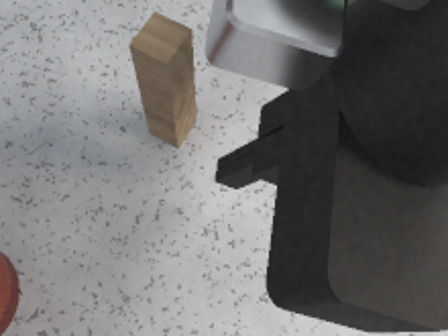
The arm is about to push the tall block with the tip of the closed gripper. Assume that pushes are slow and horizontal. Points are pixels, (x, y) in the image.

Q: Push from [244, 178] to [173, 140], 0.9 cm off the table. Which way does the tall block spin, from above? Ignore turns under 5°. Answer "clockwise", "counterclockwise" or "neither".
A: clockwise
